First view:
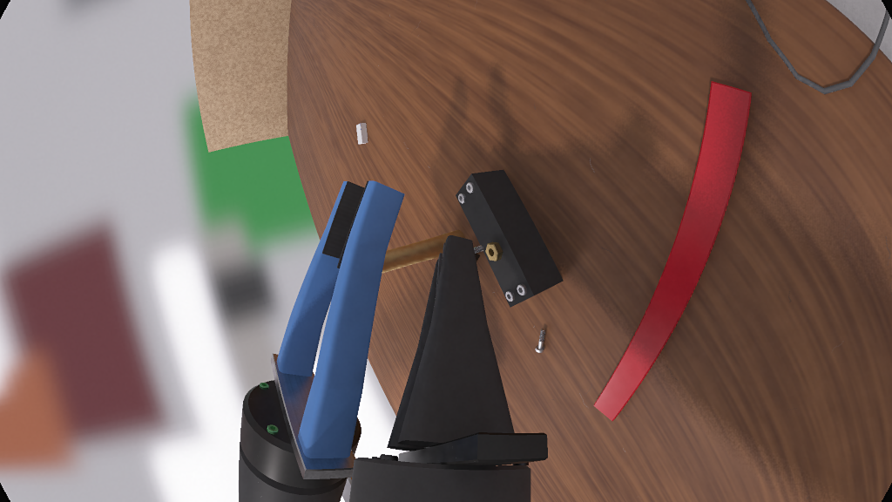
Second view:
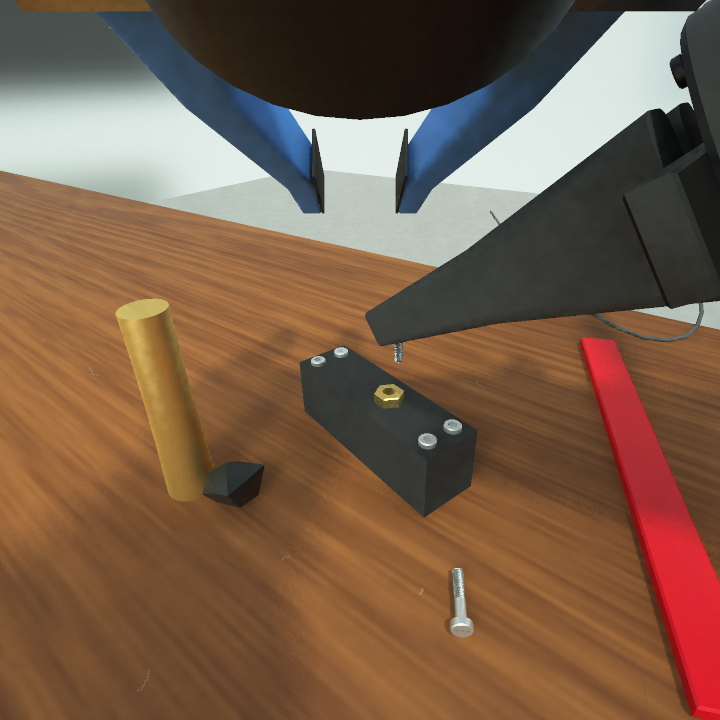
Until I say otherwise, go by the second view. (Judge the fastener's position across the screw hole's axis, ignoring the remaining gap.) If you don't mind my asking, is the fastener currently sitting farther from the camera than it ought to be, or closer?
farther
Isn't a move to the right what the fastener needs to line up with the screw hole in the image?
No
